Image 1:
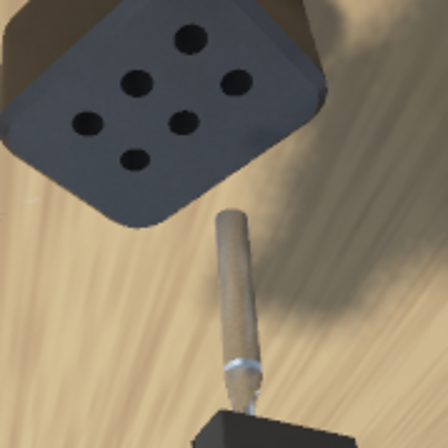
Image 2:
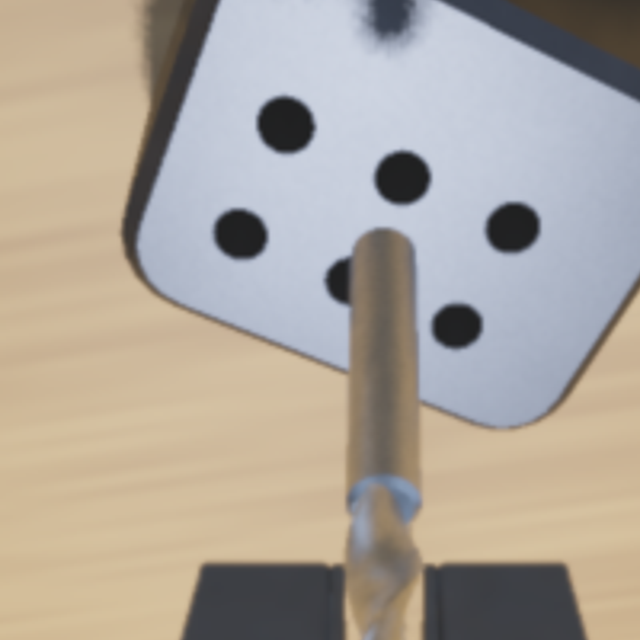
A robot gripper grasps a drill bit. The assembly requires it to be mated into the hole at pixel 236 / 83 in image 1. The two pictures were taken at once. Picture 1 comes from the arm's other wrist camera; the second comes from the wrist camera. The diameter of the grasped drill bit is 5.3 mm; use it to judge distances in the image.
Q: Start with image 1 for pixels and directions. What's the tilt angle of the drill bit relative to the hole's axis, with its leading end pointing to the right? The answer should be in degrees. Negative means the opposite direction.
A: +3
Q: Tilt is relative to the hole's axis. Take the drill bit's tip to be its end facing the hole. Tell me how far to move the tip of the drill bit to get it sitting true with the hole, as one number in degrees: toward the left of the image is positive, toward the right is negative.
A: 3°
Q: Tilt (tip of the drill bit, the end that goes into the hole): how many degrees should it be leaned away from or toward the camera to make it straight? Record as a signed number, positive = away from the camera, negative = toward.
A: -2°
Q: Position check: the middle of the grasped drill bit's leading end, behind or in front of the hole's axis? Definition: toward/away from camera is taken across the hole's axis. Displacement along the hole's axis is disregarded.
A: behind
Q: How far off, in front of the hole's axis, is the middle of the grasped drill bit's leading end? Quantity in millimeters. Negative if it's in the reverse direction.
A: -7.6
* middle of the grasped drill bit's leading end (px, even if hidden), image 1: (230, 218)
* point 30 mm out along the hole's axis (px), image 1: (262, 214)
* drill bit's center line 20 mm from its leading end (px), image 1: (238, 317)
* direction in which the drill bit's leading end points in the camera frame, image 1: [-0.02, -0.80, 0.60]
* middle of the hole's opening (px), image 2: (285, 125)
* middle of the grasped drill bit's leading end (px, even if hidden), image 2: (383, 252)
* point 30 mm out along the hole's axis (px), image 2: (266, 308)
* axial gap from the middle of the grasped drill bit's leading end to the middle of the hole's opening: 22.4 mm
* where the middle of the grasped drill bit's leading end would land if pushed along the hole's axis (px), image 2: (385, 122)
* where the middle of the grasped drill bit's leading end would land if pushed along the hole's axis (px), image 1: (215, 124)
